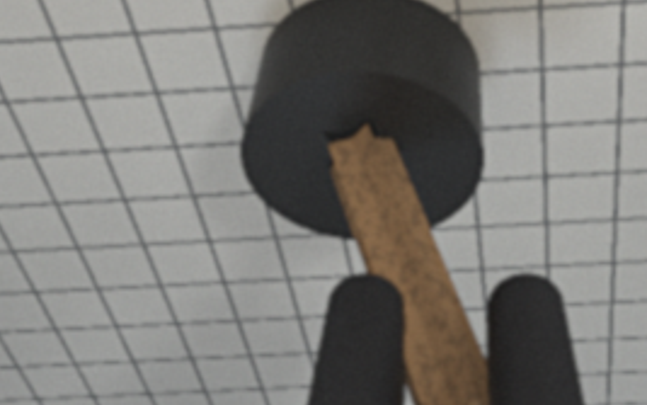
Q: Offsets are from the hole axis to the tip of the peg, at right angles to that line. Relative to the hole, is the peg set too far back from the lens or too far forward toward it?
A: Too far forward toward the lens, 2.2 mm.

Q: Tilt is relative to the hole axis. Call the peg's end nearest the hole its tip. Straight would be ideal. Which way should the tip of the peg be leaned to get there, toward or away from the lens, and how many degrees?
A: Away from the lens, 3°

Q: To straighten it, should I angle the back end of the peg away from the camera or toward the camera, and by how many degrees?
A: Toward the camera, 3 degrees

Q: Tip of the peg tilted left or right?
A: Left

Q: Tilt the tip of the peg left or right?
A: Right
